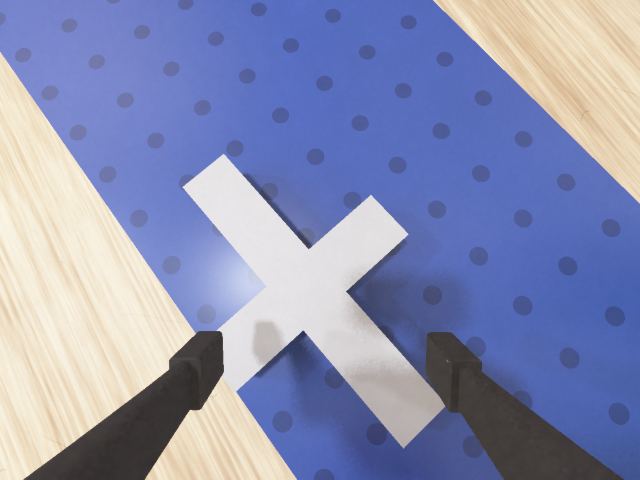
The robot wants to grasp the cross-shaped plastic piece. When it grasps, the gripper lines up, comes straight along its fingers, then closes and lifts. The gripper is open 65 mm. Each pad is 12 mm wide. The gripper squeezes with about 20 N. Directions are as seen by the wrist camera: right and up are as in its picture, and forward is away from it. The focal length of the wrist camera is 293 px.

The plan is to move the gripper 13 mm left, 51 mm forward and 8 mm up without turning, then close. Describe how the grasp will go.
A finger hits the cross-shaped plastic piece on the way in.
